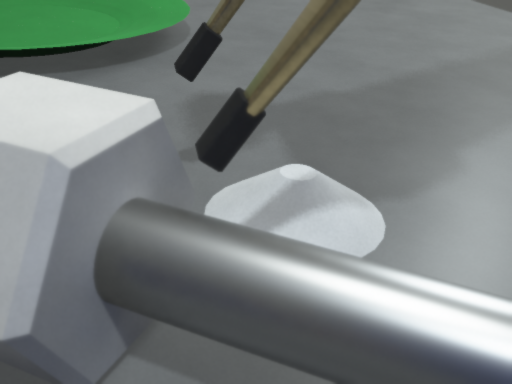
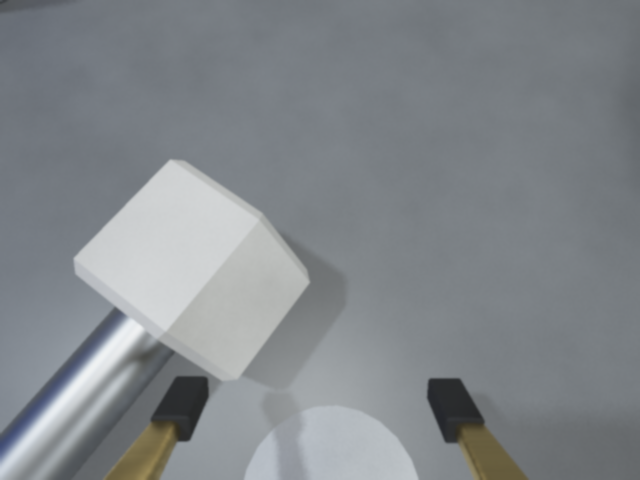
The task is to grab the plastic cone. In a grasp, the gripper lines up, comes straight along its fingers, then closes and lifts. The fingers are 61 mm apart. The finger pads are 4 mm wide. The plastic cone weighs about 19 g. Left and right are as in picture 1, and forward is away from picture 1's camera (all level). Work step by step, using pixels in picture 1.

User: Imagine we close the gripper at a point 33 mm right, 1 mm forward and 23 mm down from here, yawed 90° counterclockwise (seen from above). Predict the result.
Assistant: Open fingertips: (203, 185) and (390, 175)
Their height above the table: 19 mm
Way in: clear.
Between the pads: nothing. They close 2 mm to the side of it.
Answer: The fingers miss it, and close on air.
